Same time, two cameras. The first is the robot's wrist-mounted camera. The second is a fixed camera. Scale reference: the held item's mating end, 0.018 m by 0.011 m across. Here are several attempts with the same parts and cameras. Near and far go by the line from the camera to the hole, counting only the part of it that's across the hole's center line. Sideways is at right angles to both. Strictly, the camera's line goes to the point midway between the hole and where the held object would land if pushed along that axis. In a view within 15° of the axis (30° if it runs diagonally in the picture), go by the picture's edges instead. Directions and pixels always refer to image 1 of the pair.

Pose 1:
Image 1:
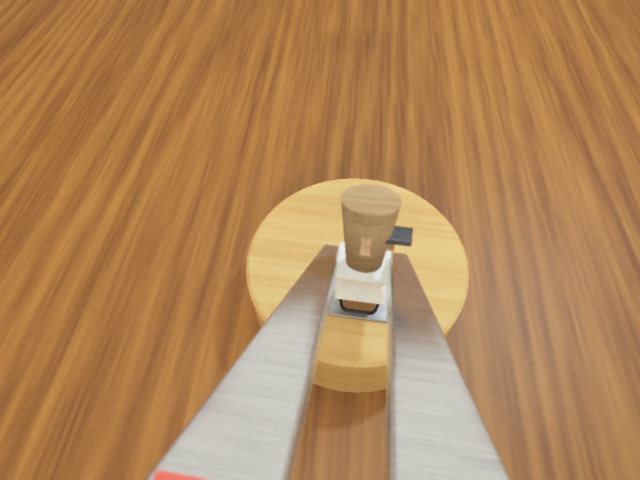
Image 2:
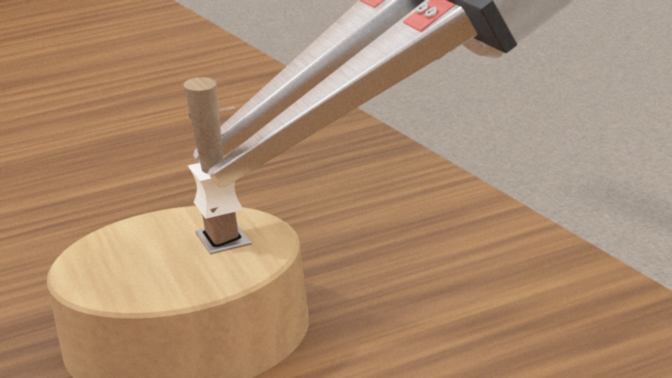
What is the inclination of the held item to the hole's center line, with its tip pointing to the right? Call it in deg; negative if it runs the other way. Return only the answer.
0
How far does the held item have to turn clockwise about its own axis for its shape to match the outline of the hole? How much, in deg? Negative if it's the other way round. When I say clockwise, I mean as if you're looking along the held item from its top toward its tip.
0
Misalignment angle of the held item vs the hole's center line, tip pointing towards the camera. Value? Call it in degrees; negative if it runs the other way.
0
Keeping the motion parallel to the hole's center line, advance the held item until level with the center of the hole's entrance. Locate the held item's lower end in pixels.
(359, 299)

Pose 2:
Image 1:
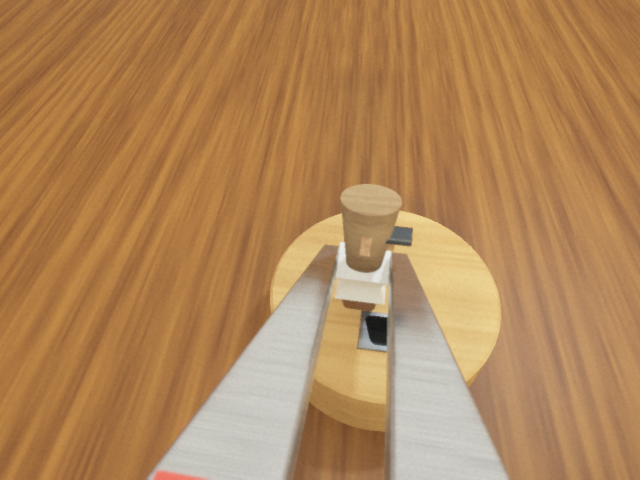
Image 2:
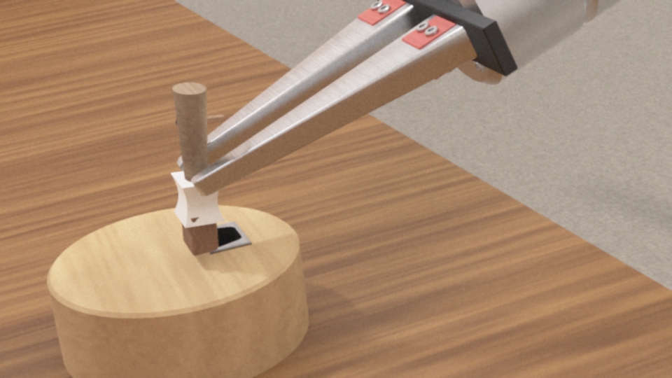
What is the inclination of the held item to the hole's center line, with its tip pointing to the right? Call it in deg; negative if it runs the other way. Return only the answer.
-1
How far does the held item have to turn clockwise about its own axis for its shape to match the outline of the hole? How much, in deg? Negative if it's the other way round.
0
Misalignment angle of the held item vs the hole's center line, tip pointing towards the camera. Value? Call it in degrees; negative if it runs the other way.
-4
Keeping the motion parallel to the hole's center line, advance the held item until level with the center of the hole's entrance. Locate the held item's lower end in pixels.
(359, 303)

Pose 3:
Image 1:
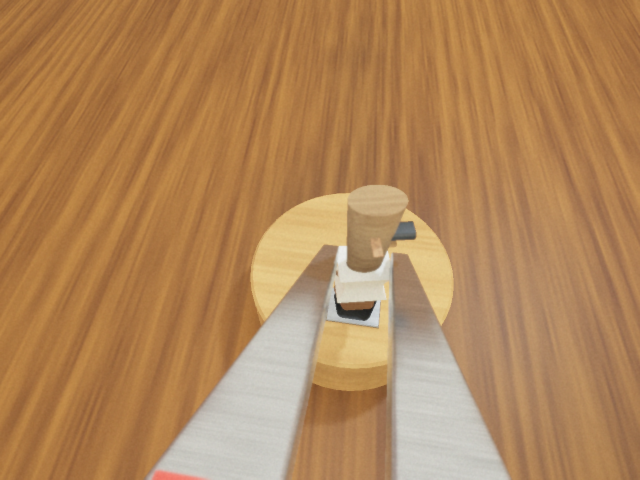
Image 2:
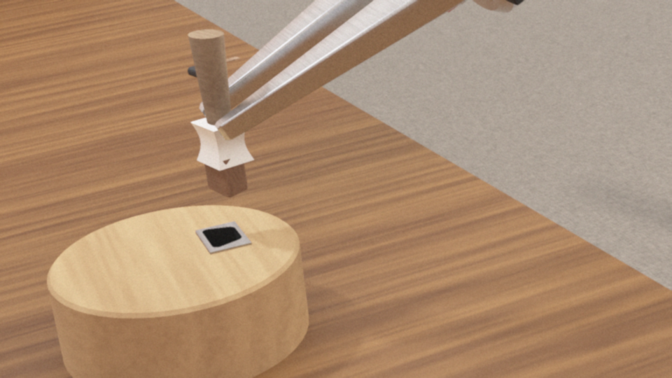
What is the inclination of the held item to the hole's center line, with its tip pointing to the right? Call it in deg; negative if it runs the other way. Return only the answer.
-2
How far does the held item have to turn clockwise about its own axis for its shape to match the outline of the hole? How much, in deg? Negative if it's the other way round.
14
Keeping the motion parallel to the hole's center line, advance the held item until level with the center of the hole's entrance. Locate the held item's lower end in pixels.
(353, 317)

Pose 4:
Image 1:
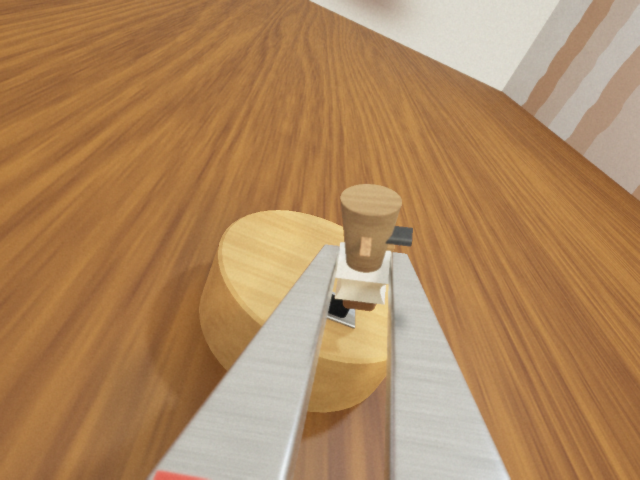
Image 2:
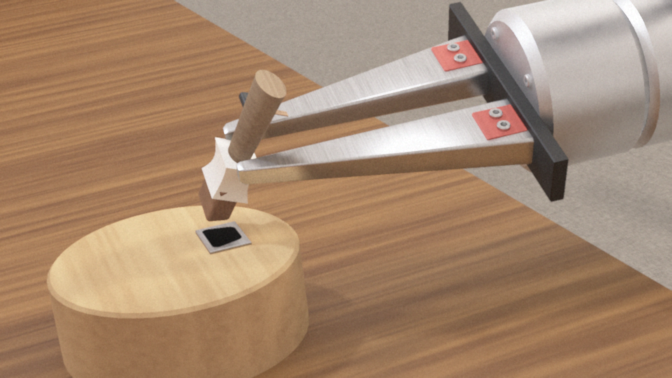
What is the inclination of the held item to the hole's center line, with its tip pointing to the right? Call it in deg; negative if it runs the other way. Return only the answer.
12
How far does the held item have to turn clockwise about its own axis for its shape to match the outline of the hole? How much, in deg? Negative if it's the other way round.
0
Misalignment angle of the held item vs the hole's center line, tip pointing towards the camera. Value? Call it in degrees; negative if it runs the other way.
-29
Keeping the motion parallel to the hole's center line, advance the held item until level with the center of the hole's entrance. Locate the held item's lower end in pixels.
(351, 311)
